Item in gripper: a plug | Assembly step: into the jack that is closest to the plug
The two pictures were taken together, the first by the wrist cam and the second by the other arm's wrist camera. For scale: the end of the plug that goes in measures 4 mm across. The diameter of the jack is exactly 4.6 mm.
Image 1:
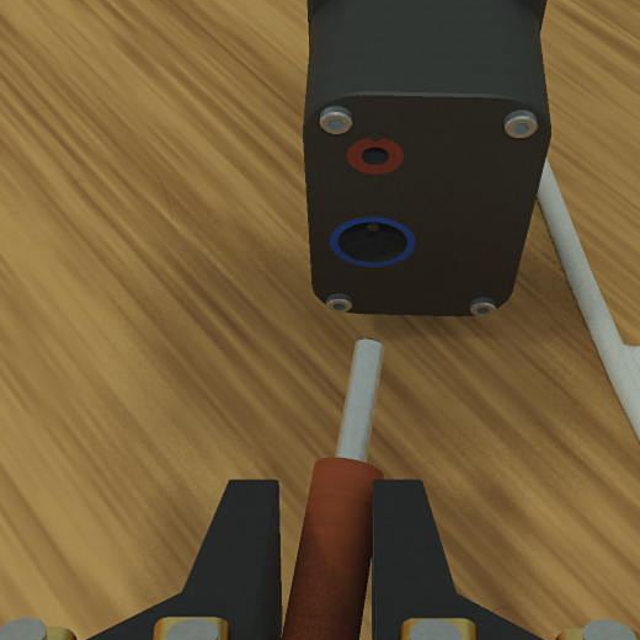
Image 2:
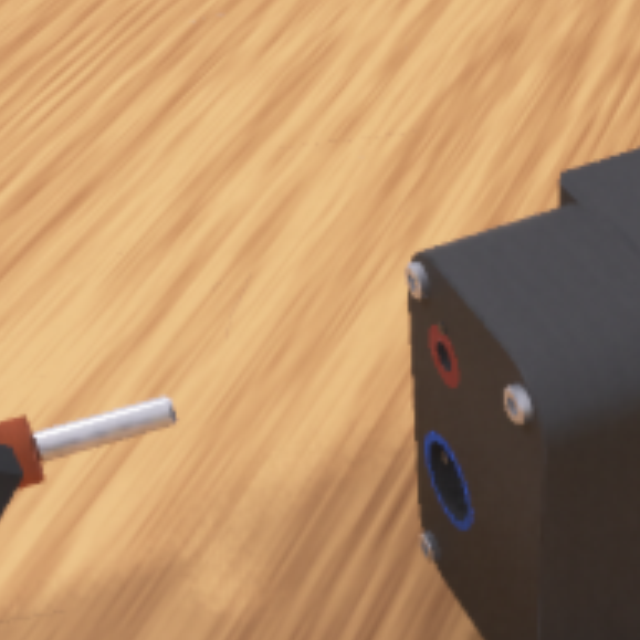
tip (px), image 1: [370, 342]
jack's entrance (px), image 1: [375, 156]
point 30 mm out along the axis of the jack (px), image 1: [372, 313]
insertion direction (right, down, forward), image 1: [0.03, -0.80, 0.60]
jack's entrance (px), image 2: [443, 356]
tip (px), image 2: [174, 409]
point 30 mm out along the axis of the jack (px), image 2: [241, 425]
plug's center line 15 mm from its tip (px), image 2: [58, 441]
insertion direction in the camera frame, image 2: [0.90, -0.32, 0.30]
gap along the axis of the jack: 38.4 mm
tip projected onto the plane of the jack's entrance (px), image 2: [442, 319]
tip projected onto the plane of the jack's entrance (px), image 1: [375, 129]

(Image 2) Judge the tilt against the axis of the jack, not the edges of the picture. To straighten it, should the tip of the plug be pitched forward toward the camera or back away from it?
The tip should be pitched back away from the camera.

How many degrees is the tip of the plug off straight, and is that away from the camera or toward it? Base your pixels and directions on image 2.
8°, toward the camera

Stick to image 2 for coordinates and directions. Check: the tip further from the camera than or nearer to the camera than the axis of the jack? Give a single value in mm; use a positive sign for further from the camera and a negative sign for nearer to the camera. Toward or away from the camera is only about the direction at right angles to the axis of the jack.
-4.2

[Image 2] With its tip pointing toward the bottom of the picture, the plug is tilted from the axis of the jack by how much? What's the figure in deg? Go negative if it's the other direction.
3

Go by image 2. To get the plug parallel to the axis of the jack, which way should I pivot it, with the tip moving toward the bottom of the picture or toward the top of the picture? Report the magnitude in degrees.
3° up

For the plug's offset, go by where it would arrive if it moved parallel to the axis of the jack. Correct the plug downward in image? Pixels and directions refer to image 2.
Yes

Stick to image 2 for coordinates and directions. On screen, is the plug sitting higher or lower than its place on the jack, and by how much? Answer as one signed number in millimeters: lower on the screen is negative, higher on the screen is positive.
+4.8 mm

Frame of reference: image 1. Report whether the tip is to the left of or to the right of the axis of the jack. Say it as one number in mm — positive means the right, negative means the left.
-0.1

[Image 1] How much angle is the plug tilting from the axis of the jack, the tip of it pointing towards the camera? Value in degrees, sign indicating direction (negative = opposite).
3

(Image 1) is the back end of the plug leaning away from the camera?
yes
